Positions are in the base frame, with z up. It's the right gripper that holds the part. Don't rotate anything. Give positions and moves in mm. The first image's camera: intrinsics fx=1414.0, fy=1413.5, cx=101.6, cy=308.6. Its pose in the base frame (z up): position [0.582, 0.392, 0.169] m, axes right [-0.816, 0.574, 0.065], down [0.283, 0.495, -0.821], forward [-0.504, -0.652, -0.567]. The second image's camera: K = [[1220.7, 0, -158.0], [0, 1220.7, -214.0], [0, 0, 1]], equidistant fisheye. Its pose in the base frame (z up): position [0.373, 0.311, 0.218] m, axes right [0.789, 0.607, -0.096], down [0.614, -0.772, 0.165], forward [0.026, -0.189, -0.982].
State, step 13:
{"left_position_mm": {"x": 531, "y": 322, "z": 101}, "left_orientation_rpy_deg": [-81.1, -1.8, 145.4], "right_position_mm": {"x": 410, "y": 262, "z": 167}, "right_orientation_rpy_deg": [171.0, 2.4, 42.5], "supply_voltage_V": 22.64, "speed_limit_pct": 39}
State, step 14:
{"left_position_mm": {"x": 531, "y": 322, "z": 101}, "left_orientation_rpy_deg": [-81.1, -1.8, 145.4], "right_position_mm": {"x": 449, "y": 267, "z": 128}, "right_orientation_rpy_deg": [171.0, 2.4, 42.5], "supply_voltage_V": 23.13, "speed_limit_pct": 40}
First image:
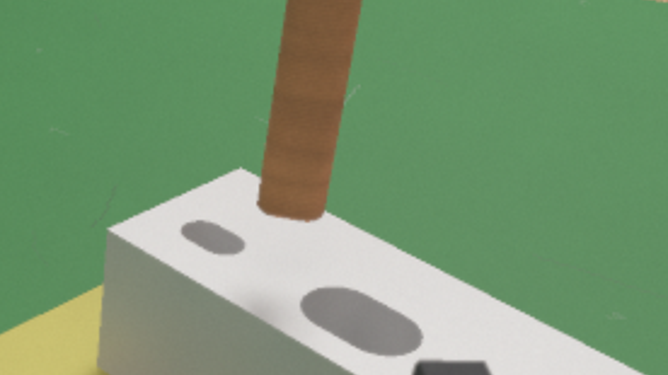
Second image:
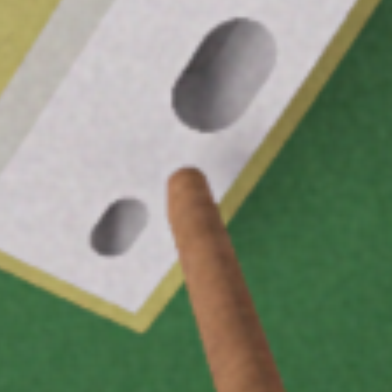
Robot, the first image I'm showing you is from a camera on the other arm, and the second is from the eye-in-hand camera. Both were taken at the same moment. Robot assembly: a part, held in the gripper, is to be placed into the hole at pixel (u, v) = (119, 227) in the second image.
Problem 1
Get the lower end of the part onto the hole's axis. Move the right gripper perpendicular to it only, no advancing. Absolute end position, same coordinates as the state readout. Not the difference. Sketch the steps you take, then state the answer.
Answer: Now at {"x": 449, "y": 267, "z": 128}
Move by {"x": 2, "y": -14, "z": 0}
x: 449 + 2 = 451
y: 267 - 14 = 253
z: 128 + 0 = 128
Answer: {"x": 451, "y": 253, "z": 128}
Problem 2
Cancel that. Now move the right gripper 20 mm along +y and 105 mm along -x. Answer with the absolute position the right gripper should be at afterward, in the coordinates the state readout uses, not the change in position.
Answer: {"x": 344, "y": 287, "z": 128}
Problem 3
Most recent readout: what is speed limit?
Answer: 40%
